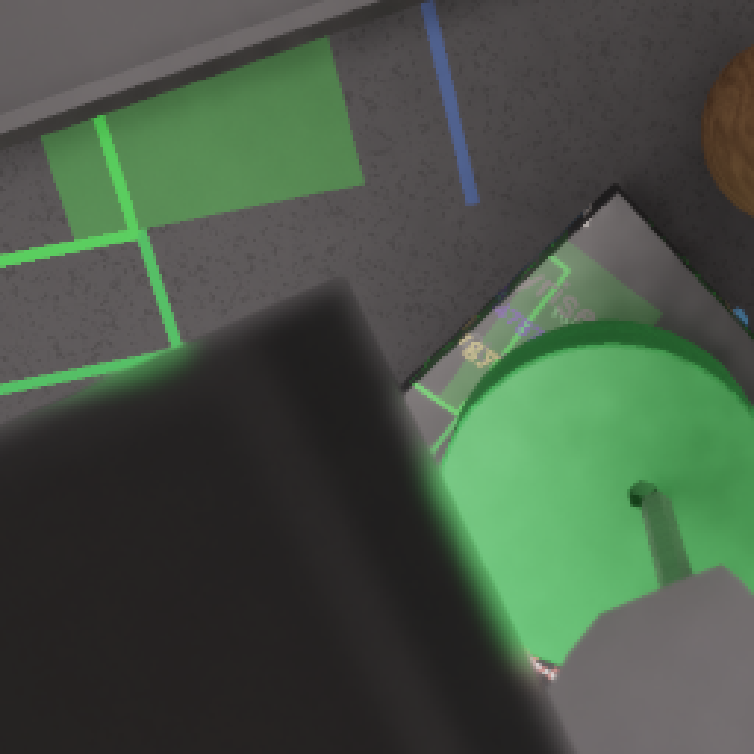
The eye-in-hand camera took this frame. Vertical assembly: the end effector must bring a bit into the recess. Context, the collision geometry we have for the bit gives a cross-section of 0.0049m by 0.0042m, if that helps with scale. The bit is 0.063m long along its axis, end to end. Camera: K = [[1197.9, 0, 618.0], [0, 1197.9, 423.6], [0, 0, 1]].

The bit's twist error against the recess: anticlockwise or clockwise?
The twist error is clockwise.
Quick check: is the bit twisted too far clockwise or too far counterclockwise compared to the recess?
clockwise
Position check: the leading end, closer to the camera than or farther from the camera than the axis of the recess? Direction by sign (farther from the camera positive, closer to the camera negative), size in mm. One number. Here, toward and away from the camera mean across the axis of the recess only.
1
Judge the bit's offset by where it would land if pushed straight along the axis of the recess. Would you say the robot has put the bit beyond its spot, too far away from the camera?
Yes
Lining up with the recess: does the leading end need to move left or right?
Left
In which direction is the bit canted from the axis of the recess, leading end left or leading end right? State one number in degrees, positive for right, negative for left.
-2
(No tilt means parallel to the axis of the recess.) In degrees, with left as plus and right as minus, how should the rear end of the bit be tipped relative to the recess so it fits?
+2°
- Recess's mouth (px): (643, 495)
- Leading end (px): (655, 504)
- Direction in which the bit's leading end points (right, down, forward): [-0.06, -0.25, 0.97]
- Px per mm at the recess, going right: 6.4
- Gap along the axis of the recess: 2 mm
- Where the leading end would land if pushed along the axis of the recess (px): (654, 499)
